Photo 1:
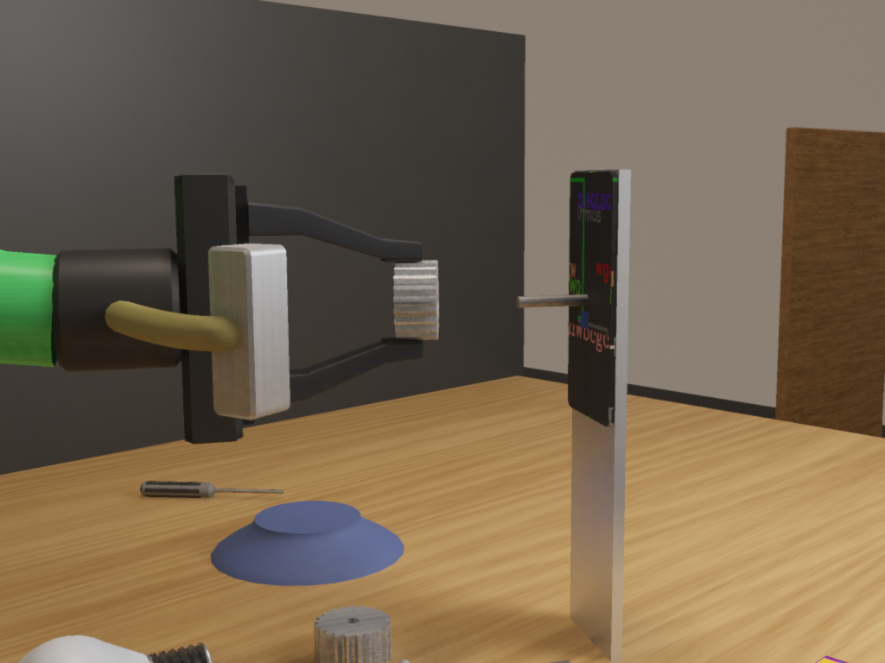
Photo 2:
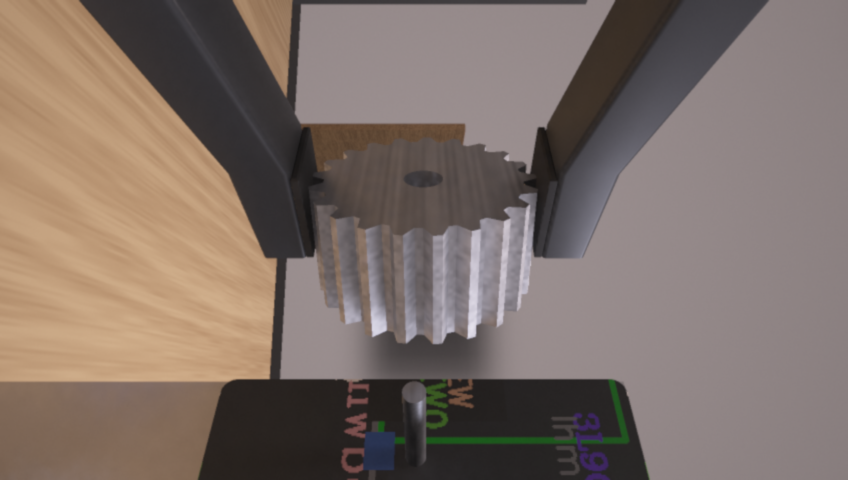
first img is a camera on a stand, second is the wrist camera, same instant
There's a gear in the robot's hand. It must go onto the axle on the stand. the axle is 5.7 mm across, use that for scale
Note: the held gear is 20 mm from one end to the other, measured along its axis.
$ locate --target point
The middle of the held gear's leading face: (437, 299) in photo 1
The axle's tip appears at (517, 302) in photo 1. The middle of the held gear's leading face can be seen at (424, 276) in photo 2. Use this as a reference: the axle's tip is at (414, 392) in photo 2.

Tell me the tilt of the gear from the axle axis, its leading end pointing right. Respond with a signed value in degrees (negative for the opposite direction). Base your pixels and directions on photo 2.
0

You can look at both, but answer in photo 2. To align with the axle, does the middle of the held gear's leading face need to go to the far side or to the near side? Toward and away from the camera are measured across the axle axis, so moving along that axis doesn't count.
Near side

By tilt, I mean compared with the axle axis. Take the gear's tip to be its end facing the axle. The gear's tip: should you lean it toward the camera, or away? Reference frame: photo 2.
away

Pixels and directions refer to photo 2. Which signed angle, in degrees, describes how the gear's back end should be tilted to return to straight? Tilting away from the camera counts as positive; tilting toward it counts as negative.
-16°
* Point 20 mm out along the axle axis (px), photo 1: (479, 303)
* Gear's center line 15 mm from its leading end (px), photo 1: (407, 300)
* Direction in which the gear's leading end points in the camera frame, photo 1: [1.00, -0.01, -0.02]
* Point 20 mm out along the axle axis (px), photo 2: (413, 345)
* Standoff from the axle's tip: 41 mm
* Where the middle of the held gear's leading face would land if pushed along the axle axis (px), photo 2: (424, 385)
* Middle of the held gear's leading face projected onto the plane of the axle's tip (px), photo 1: (516, 297)

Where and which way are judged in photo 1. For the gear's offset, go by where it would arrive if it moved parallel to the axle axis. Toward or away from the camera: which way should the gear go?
Toward the camera

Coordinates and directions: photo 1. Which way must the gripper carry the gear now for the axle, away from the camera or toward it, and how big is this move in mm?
Toward the camera, 2 mm.
